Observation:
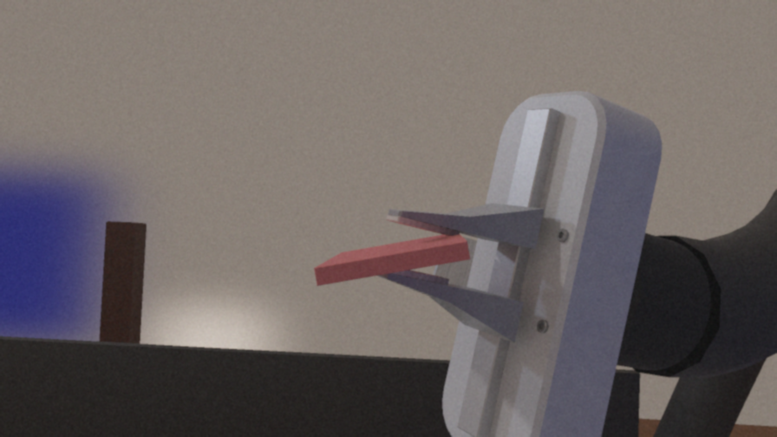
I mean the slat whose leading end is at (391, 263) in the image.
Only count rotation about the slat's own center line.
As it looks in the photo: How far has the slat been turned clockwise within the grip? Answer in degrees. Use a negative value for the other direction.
-22.9
